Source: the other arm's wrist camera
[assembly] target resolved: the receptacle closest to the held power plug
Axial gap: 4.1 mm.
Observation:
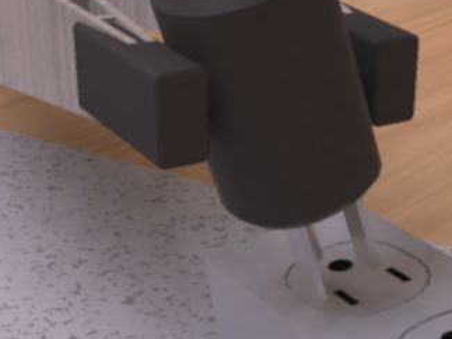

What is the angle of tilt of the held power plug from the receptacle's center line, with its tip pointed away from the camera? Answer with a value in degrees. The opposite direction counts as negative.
3
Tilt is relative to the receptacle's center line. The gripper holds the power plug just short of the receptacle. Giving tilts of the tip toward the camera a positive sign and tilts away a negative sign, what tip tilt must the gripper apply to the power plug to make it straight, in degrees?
+3°
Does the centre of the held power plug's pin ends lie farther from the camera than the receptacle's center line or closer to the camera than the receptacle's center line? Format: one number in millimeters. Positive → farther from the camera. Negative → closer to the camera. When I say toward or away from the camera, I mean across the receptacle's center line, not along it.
-3
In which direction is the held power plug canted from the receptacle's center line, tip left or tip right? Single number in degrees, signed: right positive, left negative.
9
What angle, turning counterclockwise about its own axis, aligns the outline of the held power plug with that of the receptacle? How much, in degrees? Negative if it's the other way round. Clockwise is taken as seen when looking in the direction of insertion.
2
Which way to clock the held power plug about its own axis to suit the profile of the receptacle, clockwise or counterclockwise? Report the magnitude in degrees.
2° counterclockwise
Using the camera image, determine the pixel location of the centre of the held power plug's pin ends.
(328, 269)
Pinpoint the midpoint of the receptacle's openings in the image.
(357, 276)
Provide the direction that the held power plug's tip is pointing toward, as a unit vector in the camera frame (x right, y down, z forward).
[0.23, 0.79, 0.58]
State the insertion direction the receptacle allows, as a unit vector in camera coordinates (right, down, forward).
[0.07, 0.84, 0.53]
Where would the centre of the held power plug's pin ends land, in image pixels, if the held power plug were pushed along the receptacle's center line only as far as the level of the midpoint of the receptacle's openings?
(330, 287)
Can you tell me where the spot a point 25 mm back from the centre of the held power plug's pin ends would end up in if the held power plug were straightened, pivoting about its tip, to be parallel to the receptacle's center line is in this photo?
(316, 152)
